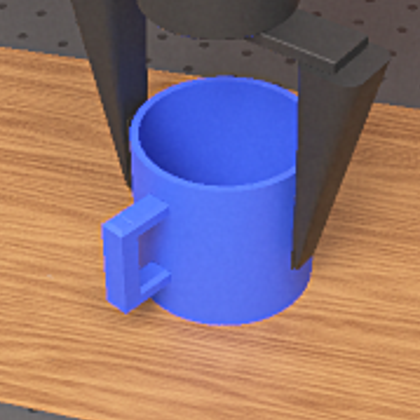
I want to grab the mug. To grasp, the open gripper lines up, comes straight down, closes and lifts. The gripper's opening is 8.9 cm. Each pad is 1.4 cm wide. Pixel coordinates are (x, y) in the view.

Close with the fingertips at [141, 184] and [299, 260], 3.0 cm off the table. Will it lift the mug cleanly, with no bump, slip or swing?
Yes.
